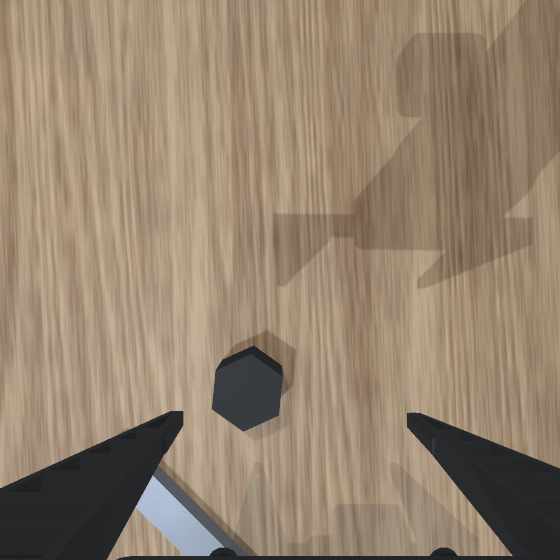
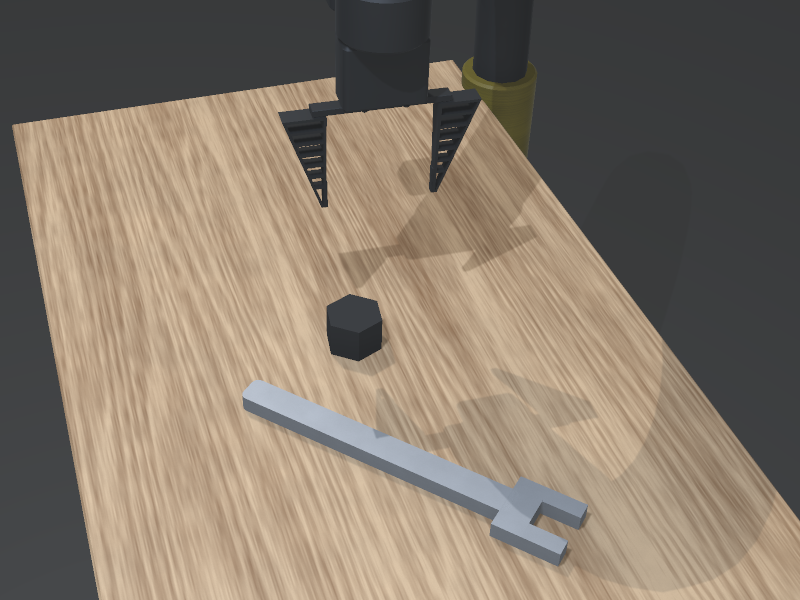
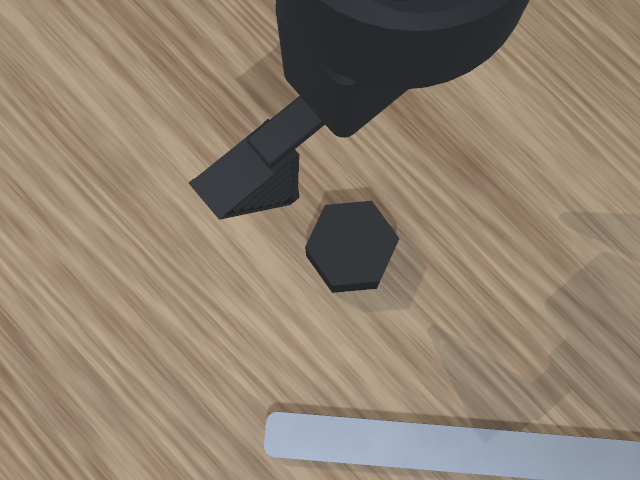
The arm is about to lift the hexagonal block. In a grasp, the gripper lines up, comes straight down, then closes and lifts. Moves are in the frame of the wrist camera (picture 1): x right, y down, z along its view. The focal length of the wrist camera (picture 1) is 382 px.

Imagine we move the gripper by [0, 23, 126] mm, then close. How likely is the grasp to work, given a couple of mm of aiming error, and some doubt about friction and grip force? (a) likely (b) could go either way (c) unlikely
c

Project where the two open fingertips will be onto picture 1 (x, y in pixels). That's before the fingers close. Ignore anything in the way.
[226, 386] and [349, 387]

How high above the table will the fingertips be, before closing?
15 mm

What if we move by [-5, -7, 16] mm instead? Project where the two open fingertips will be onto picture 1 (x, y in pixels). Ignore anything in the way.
[181, 389] and [383, 391]

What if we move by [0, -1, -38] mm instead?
[151, 461] and [448, 462]
